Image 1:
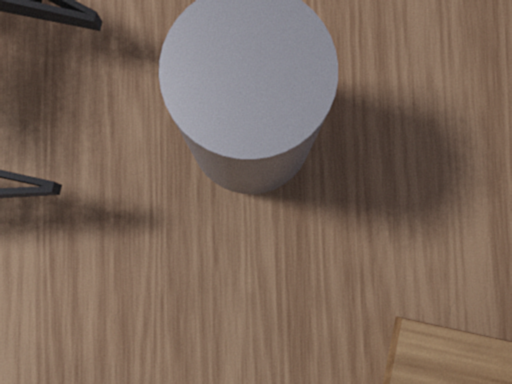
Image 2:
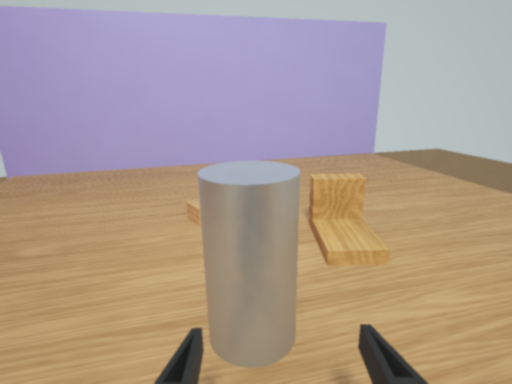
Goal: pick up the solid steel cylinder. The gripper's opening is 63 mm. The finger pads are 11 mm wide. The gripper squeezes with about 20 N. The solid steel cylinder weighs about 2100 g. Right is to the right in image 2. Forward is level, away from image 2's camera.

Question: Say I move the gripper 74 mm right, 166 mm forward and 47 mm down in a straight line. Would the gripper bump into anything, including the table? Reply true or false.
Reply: true
